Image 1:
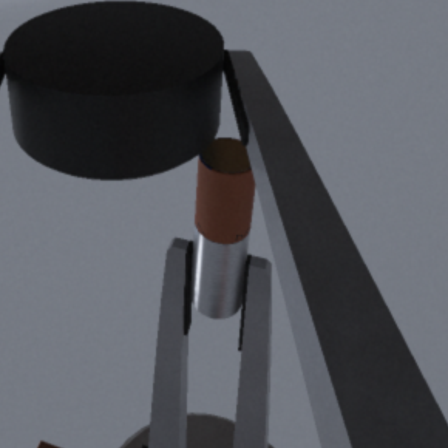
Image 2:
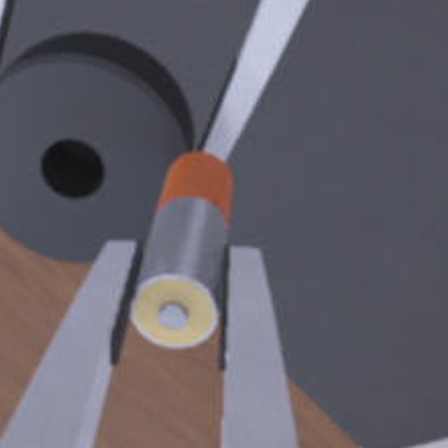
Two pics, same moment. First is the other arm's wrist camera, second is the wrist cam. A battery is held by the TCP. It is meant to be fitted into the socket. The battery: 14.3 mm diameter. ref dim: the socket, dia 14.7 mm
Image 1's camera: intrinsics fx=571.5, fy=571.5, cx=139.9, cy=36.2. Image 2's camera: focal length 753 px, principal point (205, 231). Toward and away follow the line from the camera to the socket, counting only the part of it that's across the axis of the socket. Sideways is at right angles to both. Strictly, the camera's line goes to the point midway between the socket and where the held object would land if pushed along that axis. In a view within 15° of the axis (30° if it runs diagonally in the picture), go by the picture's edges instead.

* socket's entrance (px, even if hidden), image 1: (116, 117)
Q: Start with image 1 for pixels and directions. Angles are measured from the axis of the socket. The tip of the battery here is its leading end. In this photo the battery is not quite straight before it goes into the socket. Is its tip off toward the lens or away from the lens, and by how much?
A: Toward the lens, 2°
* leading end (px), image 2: (199, 181)
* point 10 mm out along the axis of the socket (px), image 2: (62, 187)
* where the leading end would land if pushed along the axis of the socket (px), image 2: (200, 174)
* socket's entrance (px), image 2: (72, 169)
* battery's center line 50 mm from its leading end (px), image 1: (216, 297)
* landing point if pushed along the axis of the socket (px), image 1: (229, 140)
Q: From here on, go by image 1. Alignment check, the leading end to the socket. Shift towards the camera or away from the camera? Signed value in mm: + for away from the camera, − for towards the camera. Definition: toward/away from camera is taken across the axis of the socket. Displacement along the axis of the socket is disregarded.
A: 8.4
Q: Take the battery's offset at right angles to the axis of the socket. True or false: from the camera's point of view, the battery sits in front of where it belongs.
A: True
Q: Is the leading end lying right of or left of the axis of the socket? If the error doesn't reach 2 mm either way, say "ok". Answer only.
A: right
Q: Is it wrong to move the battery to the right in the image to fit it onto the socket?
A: Yes
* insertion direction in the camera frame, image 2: [0.06, -0.46, 0.89]
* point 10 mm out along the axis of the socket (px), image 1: (117, 150)
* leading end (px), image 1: (228, 154)
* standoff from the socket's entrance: 4.0 mm
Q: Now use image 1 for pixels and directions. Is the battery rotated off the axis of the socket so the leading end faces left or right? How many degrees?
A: right, 1°
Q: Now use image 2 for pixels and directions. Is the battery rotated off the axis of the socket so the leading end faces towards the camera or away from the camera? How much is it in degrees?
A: towards, 2°
